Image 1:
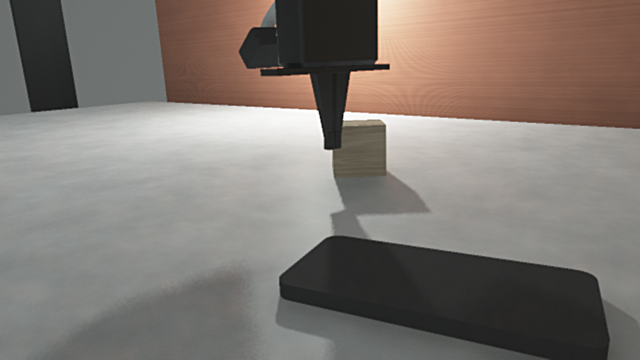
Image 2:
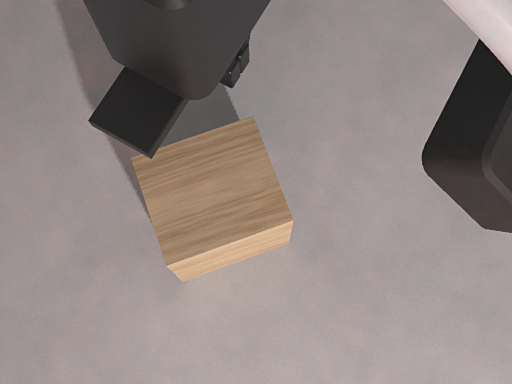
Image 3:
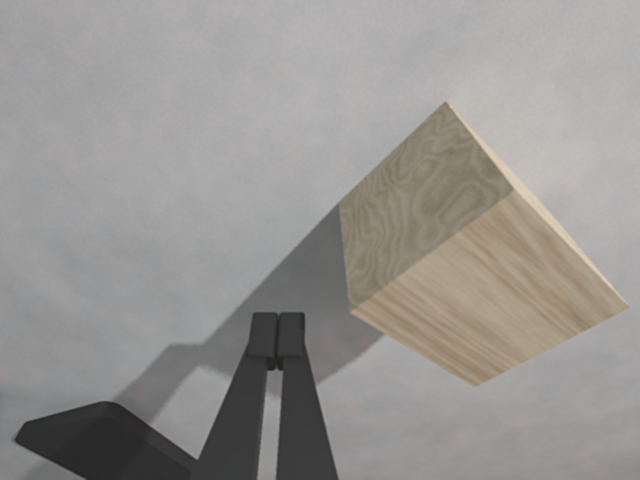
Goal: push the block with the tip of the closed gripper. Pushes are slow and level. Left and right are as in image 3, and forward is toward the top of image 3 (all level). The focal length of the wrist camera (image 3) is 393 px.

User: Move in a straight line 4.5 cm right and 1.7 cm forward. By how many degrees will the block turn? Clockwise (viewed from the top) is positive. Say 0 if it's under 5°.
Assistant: 0

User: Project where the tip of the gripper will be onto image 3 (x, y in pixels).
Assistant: (428, 278)

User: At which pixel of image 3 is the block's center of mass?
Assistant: (460, 245)

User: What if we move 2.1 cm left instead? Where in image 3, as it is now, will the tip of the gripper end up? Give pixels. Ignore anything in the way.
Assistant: (211, 320)
